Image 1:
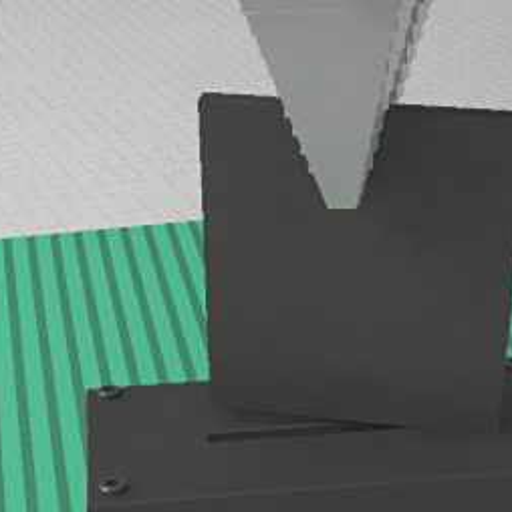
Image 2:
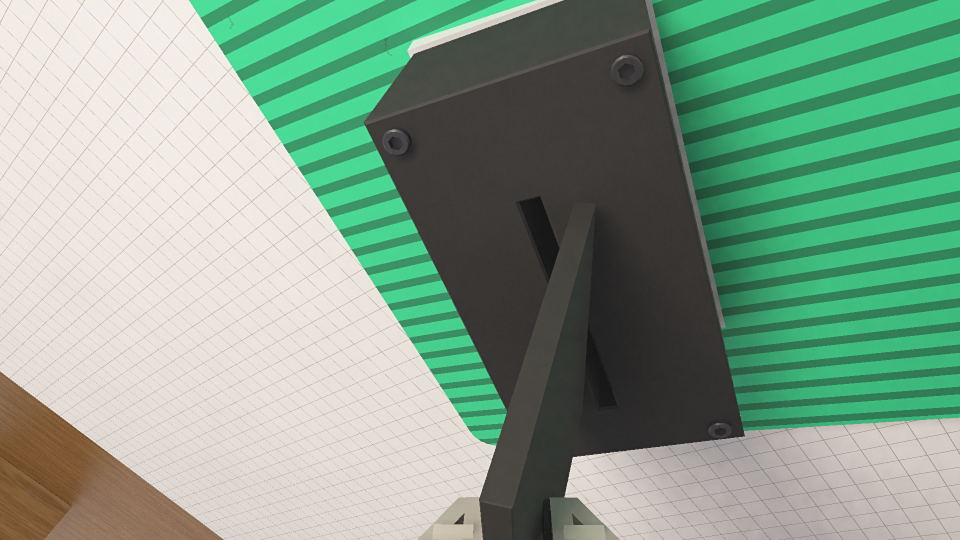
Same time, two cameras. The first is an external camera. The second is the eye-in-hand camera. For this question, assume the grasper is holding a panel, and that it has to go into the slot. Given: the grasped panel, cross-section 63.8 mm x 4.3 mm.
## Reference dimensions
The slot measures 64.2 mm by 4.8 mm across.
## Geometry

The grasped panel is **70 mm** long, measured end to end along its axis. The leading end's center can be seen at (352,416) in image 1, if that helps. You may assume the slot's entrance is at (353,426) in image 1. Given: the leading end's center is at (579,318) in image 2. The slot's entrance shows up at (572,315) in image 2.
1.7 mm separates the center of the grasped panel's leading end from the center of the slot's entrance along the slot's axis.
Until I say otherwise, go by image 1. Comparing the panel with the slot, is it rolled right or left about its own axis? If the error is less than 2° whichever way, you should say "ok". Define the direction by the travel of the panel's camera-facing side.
left

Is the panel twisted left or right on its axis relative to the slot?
left

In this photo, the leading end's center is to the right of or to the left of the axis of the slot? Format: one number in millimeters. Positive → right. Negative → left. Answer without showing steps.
-0.2

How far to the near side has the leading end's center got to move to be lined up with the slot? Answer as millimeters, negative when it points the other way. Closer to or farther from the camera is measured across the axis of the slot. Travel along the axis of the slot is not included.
1.5

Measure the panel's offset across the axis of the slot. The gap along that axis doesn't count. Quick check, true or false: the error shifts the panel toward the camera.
False

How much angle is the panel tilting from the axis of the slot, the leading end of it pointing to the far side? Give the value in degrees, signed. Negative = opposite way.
8

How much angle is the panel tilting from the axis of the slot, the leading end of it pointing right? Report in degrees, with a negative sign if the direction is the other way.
-1

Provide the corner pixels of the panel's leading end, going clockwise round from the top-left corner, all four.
(214,396), (498,425), (497,436), (209,406)

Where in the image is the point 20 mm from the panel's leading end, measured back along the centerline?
(355,337)

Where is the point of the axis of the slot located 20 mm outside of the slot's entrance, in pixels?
(354,341)

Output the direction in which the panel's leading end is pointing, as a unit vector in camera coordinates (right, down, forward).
[0.01, 0.81, 0.59]

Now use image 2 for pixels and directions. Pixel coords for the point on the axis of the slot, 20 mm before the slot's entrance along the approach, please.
(569,375)

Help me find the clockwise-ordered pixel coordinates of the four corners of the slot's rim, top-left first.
(518,203), (540,198), (617,406), (599,409)

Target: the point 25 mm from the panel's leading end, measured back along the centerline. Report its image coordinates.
(559,399)

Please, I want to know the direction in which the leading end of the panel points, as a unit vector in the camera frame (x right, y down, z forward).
[0.28, -0.60, 0.75]

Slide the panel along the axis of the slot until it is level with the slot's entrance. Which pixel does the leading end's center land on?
(579,314)

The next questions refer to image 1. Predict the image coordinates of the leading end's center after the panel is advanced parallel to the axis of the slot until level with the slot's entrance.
(352,423)

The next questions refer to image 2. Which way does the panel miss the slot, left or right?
right

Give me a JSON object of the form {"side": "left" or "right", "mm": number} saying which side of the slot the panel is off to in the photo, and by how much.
{"side": "right", "mm": 1.5}
